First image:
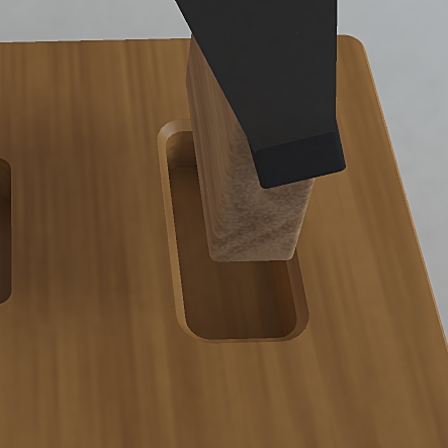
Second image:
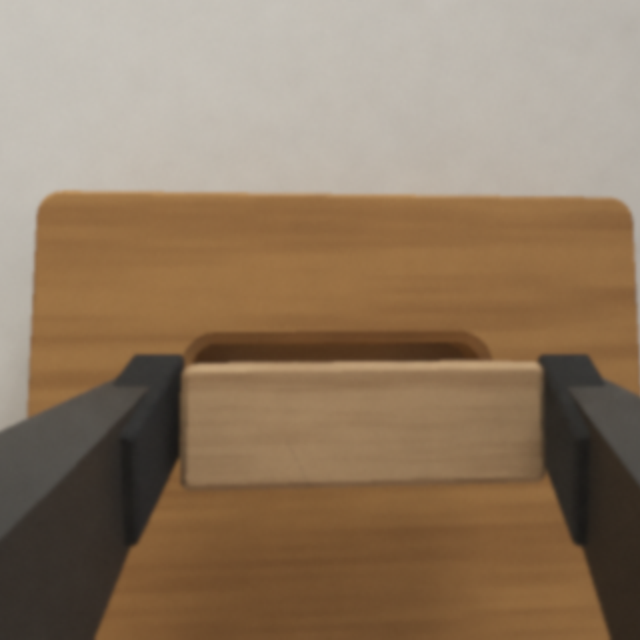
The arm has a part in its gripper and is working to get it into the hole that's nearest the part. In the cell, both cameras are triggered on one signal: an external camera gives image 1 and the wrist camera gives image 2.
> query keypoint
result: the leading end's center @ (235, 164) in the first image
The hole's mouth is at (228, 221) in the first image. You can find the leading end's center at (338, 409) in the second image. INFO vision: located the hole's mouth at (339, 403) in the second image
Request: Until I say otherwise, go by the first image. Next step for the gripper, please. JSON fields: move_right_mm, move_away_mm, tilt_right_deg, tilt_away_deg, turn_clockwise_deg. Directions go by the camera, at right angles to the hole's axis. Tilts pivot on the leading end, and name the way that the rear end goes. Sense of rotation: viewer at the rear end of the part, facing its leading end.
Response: {"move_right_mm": 0.8, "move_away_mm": -1.6, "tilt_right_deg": 0, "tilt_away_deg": 0, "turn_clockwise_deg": 0}
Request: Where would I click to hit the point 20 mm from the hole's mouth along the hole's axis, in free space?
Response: (240, 161)
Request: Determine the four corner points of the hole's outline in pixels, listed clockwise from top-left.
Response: (164, 125), (262, 123), (302, 332), (188, 335)
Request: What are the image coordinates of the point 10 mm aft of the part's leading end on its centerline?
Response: (241, 132)
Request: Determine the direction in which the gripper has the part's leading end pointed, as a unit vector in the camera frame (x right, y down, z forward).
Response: [0.00, 0.62, 0.78]
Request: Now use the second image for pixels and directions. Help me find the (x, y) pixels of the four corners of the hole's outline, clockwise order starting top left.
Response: (190, 343), (482, 341), (485, 462), (188, 469)
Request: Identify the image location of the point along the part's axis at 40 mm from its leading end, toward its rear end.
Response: (366, 424)
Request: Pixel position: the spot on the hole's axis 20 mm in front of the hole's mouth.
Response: (350, 408)
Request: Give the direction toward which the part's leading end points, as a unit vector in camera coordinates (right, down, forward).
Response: [-0.13, 0.17, 0.98]
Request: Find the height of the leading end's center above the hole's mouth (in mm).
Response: 16.8 mm
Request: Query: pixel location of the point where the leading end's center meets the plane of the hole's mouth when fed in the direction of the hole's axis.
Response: (330, 405)
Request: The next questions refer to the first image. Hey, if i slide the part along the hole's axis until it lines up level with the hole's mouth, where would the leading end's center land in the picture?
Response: (225, 215)
